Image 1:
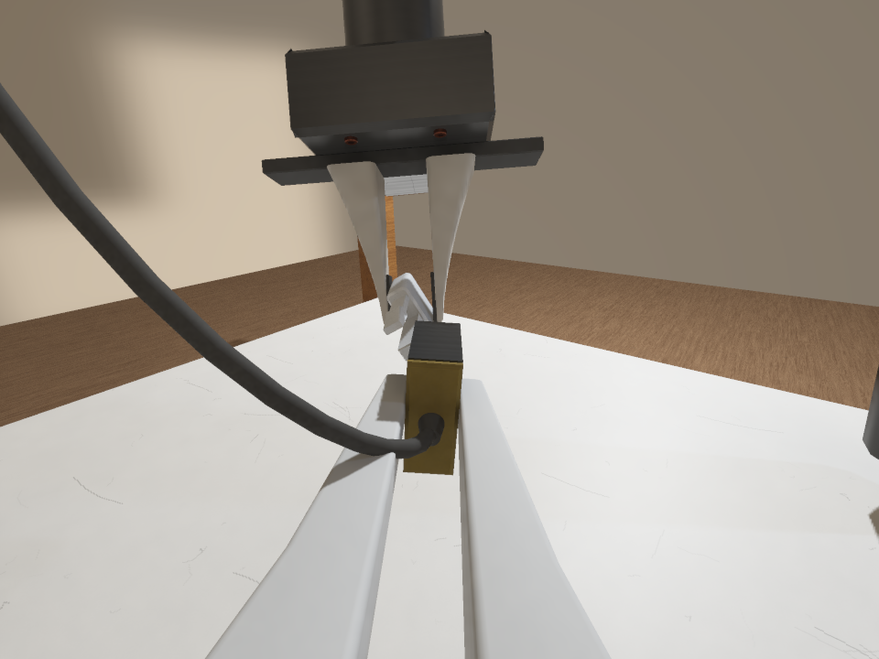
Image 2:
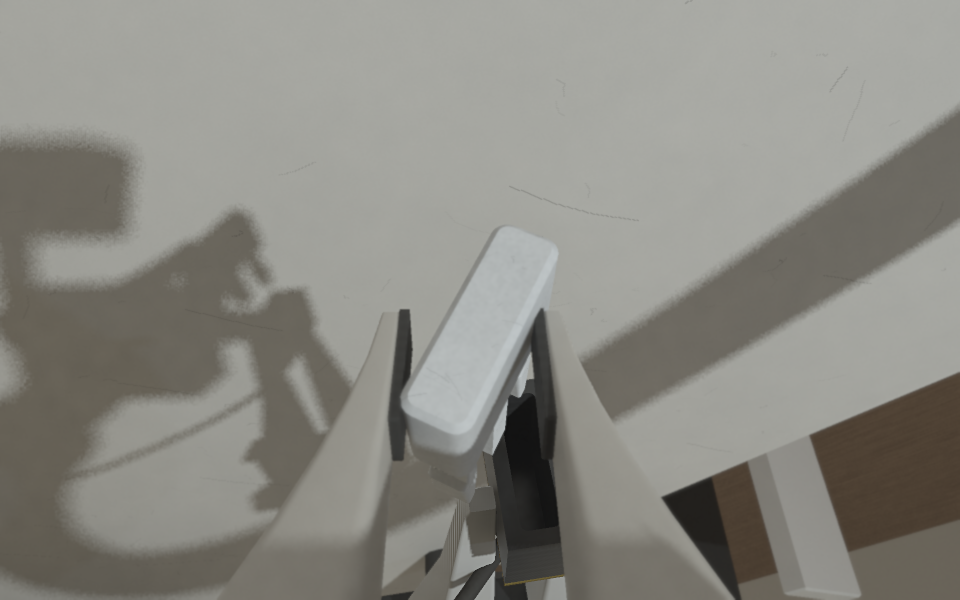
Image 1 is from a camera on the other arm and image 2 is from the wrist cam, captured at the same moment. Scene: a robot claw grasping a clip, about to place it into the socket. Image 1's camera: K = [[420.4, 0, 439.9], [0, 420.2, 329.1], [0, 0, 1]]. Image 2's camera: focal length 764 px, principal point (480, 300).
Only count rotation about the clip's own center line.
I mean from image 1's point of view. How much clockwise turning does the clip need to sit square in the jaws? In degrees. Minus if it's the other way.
26

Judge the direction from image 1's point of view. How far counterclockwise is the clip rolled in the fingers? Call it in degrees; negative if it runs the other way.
26
